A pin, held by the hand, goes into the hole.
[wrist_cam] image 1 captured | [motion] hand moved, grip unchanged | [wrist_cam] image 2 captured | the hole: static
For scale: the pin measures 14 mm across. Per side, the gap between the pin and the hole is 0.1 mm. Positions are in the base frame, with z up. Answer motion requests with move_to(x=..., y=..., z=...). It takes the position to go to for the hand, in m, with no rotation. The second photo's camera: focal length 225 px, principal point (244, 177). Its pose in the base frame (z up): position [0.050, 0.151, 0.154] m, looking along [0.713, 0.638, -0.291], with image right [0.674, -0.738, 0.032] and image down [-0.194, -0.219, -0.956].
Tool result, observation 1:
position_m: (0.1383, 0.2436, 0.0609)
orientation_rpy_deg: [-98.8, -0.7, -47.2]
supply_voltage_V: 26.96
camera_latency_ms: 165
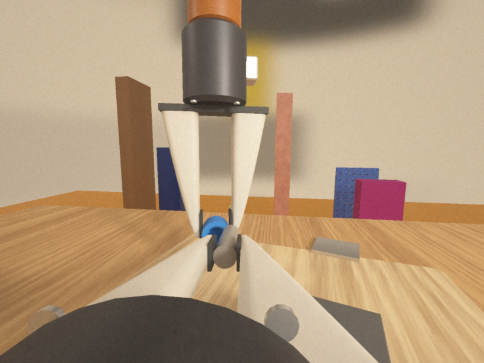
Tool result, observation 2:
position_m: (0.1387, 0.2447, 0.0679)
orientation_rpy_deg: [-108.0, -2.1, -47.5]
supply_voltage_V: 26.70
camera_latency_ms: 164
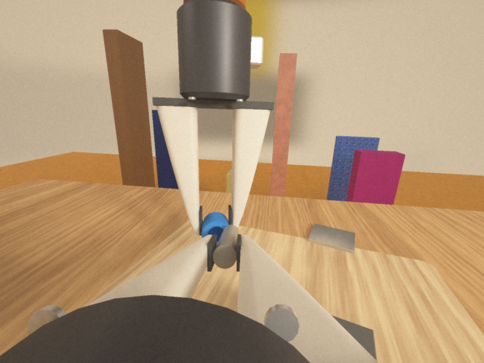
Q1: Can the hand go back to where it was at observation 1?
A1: move_to(x=0.1383, y=0.2436, z=0.0609)
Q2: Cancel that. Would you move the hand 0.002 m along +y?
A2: move_to(x=0.1387, y=0.2467, z=0.0679)
